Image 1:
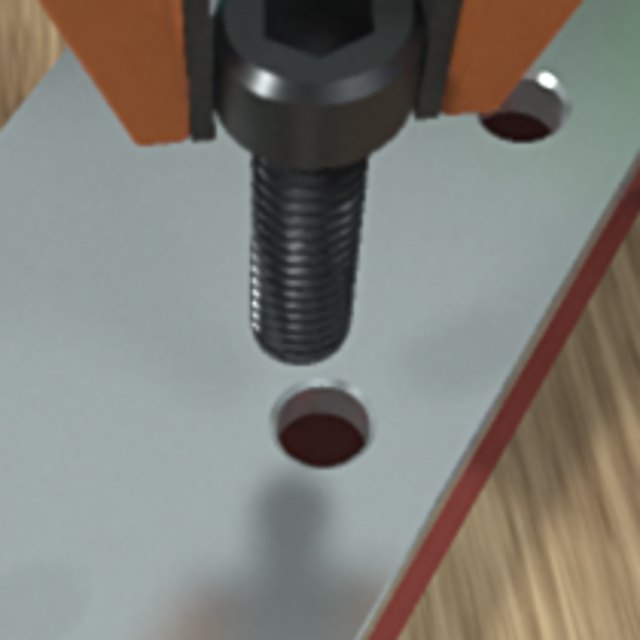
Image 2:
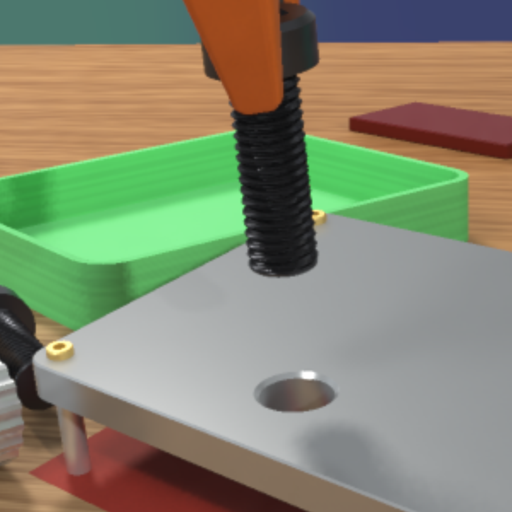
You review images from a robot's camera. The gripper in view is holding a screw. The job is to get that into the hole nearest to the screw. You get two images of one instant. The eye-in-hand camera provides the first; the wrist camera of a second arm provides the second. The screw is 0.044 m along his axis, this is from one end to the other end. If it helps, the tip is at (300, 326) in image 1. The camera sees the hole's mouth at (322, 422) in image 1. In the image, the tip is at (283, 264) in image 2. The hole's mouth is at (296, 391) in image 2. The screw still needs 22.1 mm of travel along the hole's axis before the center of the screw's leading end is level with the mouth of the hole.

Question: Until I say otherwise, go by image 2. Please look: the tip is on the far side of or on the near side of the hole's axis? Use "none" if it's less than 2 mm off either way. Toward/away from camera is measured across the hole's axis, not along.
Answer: Far side
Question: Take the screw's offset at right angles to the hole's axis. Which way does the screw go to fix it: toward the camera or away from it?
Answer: Toward the camera, 3.7 mm.
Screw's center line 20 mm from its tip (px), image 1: (307, 208)
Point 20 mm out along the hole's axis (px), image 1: (330, 333)
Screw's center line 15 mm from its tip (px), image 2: (274, 182)
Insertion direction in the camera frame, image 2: [0.16, 0.95, 0.26]
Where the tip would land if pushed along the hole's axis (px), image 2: (297, 381)
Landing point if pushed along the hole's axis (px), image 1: (295, 426)
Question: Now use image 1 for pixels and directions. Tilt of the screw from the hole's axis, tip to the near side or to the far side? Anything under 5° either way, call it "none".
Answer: none
